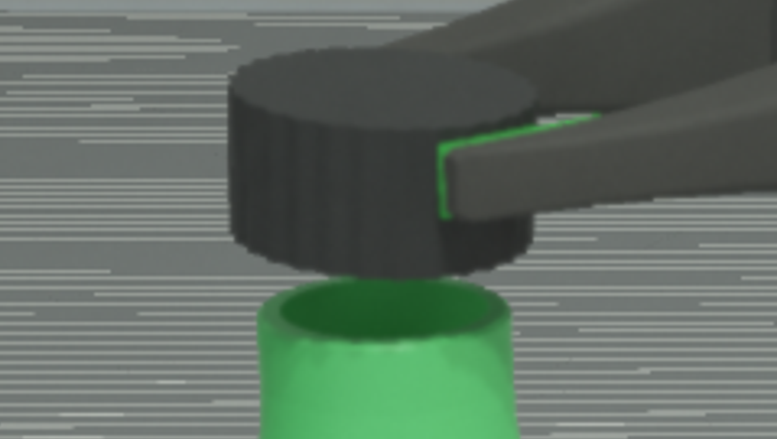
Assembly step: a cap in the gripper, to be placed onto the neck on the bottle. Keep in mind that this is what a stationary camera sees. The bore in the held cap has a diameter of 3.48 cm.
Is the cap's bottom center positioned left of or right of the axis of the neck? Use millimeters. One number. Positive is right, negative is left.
0.1

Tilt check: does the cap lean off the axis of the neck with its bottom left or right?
left

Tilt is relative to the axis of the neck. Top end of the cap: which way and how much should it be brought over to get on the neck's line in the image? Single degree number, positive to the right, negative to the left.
-3°

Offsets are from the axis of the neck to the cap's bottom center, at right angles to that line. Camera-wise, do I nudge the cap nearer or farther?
farther

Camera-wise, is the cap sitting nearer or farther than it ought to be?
nearer

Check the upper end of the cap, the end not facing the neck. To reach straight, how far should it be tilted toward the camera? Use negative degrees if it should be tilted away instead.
-2°

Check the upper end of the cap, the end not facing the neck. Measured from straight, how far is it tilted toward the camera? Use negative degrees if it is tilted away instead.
2°
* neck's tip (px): (384, 307)
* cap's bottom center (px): (382, 232)
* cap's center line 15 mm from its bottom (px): (383, 120)
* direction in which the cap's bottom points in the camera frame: [-0.07, 0.88, 0.47]
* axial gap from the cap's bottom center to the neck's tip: 11.1 mm
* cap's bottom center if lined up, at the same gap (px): (380, 226)
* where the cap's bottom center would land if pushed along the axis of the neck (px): (385, 313)
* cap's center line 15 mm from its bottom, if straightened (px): (377, 118)
